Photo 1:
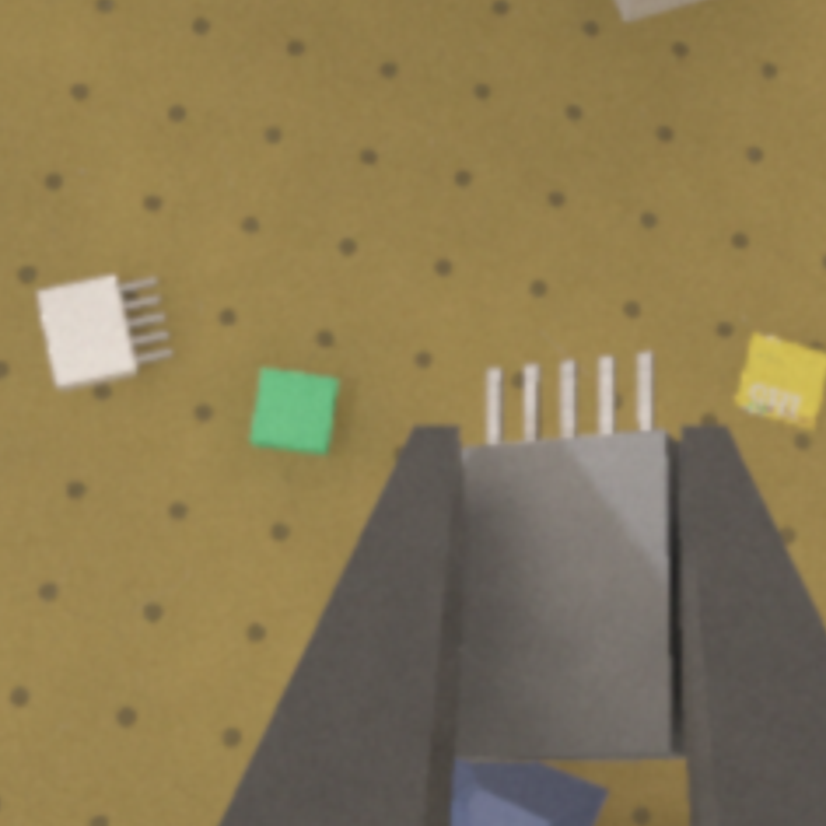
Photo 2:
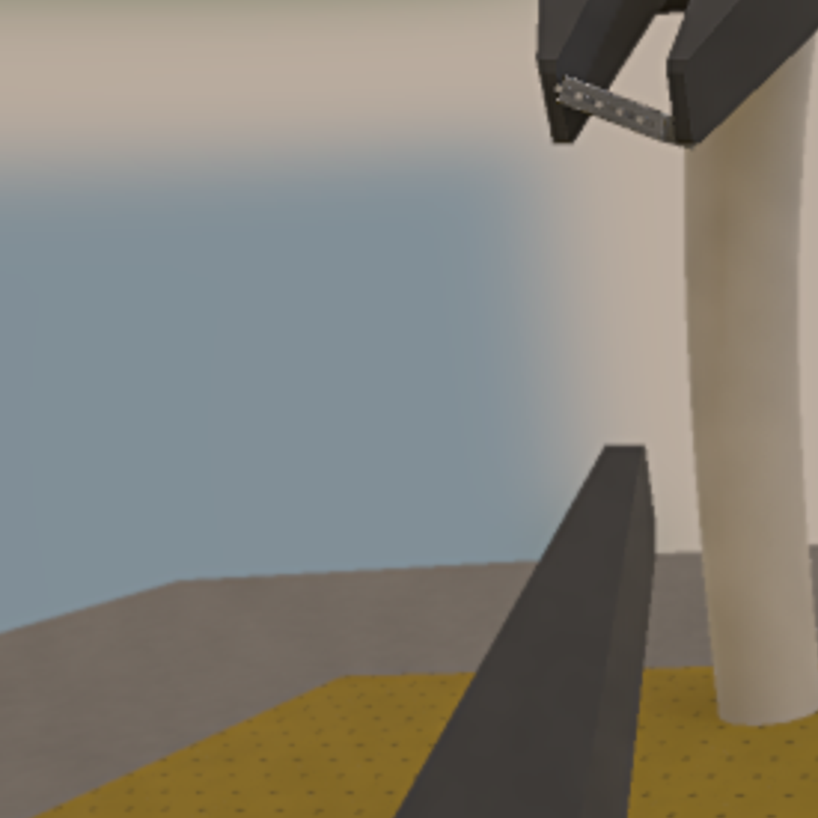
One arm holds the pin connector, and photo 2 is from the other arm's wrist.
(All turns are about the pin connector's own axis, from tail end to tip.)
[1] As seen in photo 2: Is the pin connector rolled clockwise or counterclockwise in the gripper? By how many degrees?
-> 20 degrees clockwise

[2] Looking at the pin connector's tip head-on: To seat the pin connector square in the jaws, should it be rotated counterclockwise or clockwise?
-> counterclockwise

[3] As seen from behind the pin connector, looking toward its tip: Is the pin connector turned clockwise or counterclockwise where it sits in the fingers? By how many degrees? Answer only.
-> 20 degrees counterclockwise

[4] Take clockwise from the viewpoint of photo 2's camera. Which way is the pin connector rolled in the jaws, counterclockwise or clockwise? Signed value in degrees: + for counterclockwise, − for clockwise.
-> -20
